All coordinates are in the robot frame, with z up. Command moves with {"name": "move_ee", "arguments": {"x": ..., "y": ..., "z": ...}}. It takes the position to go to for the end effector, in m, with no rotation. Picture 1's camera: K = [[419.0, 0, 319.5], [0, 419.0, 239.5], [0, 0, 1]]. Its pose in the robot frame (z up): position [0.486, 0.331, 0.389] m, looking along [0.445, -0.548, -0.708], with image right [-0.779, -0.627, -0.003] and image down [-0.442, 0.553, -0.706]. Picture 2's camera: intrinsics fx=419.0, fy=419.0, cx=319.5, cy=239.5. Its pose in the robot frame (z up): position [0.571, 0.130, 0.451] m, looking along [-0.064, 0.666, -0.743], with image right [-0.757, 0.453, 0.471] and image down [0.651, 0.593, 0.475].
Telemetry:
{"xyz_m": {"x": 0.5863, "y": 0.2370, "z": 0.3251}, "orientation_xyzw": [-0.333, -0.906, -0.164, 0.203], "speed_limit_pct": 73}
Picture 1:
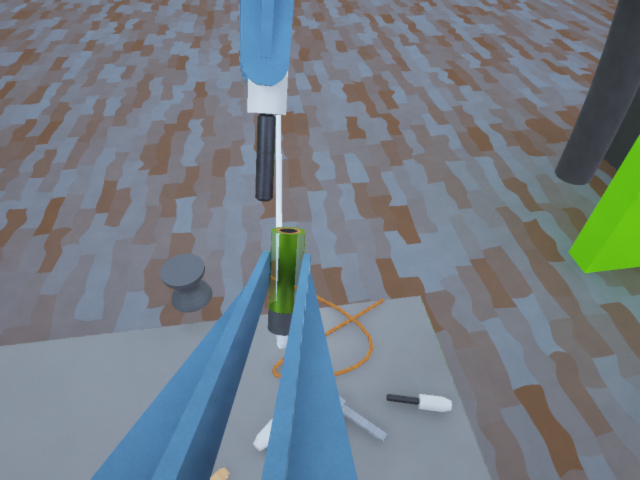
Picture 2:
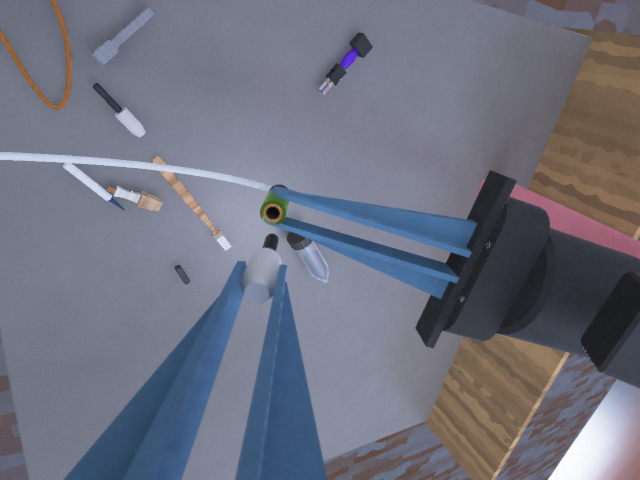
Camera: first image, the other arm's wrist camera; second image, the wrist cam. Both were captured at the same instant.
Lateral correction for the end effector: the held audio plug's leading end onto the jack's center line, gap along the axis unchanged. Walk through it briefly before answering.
Now at {"x": 0.5863, "y": 0.2370, "z": 0.3251}
Move by {"x": -0.0055, "y": -0.0077, "z": -0.0022}
x: 0.5863 - 0.0055 = 0.5808
y: 0.2370 - 0.0077 = 0.2293
z: 0.3251 - 0.0022 = 0.3229
=> {"name": "move_ee", "arguments": {"x": 0.5808, "y": 0.2293, "z": 0.3229}}
